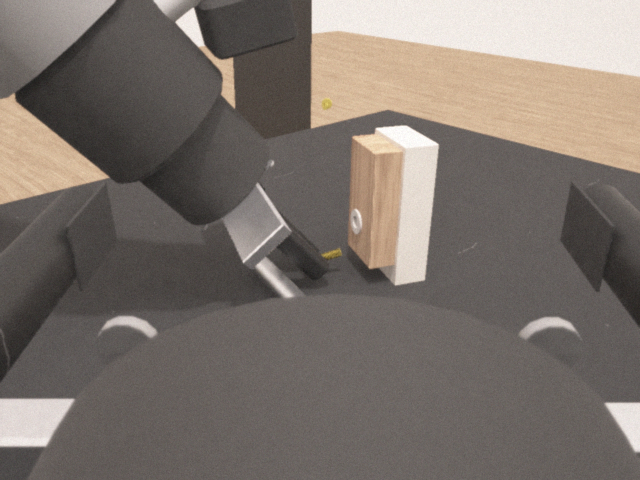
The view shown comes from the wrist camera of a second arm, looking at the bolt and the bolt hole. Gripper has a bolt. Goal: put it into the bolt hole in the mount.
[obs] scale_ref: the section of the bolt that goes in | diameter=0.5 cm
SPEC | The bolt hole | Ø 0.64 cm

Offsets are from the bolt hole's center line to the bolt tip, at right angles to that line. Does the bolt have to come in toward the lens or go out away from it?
in

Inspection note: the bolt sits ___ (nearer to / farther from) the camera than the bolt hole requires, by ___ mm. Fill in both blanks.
Farther from, 10 mm

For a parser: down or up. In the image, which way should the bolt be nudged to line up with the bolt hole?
up

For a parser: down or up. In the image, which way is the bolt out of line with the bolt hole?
down

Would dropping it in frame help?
No

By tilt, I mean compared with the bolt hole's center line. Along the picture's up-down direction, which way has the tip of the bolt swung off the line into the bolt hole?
Upward

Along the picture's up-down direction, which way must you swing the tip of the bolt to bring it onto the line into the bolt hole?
Downward
